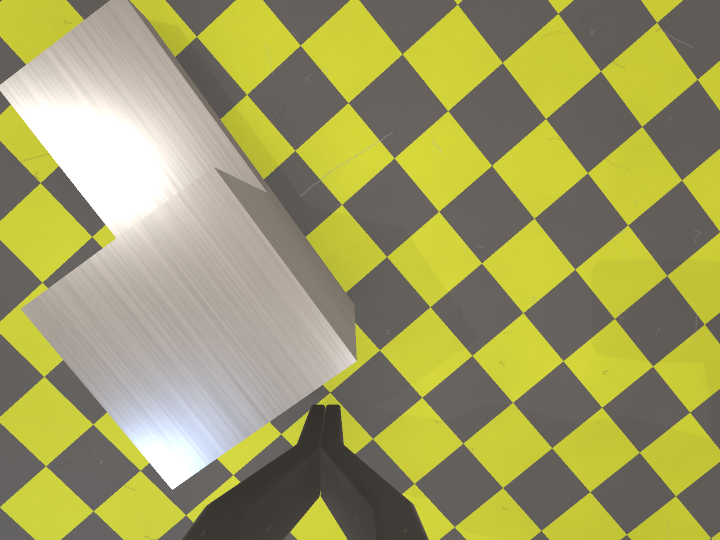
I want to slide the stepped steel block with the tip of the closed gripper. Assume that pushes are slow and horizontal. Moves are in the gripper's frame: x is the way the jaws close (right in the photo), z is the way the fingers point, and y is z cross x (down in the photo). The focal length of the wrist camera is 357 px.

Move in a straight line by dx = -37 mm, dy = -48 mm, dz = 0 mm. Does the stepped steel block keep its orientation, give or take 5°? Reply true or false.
false
